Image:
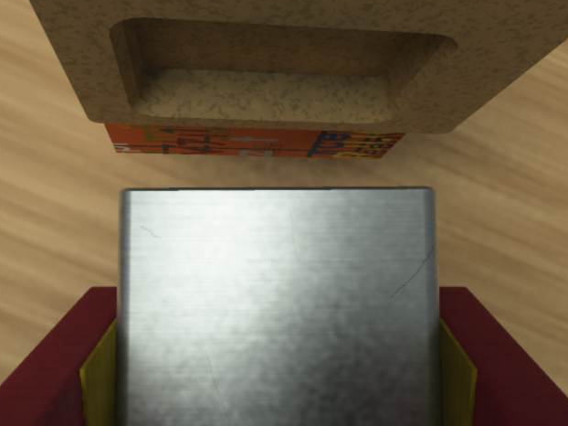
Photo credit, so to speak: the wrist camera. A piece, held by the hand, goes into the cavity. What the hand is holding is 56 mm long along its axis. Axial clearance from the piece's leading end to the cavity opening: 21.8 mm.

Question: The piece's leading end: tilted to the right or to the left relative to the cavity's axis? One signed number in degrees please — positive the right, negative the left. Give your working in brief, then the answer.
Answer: Leading end at [277, 197]
30 mm back along its center line: [278, 364]
If it were straight, that would be at [280, 367]
The difference has a component of 1.9 px to the left
At about 5.69 px/mm, that's 1.9 / 5.69 = 0.3 mm
Its rear end leans asin(0.3 / 30) = 1° that way, so its leading end points to the right
Final answer: 1
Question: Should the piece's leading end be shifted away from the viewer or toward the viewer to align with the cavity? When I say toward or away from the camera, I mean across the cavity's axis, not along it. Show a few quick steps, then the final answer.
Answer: Leading end at [277, 197], cavity at [277, 81]
Gap along the axis ≈ 21.8 mm
Pushed straight in, it lands at [275, 86]
Its miss has a component of 5.0 px away from the viewer
Scale that way ≈ 2.21 px/mm
Offset = 5.0 / 2.21 = 2.3 mm
Final answer: Toward
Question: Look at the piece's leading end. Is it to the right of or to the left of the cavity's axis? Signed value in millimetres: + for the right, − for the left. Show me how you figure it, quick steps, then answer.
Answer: Leading end at [277, 197], cavity at [277, 81]
Gap along the axis ≈ 21.8 mm
Pushed straight in, it lands at [275, 86]
Its miss has a component of 1.9 px to the left
Scale that way ≈ 5.28 px/mm
Offset = 1.9 / 5.28 = 0.4 mm
Final answer: -0.4
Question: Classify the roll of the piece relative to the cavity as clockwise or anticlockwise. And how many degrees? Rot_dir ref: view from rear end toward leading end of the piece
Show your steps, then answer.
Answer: Across its leading end, its midline runs from [143, 198] to [411, 196]
Matched to the cavity, that would run from [140, 196] to [406, 198]
So it's rolled about 8° anticlockwise
Final answer: 8° anticlockwise
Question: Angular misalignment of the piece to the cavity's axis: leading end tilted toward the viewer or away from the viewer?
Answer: Toward
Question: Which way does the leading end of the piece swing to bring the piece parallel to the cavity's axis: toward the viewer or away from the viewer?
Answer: Away
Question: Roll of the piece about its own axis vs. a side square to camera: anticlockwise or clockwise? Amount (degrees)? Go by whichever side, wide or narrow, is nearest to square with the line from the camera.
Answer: 0°
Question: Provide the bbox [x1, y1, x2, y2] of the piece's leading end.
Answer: [119, 186, 435, 206]
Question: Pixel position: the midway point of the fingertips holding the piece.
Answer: [278, 329]
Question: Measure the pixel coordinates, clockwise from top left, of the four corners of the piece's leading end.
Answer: [119, 187], [435, 186], [394, 204], [161, 206]
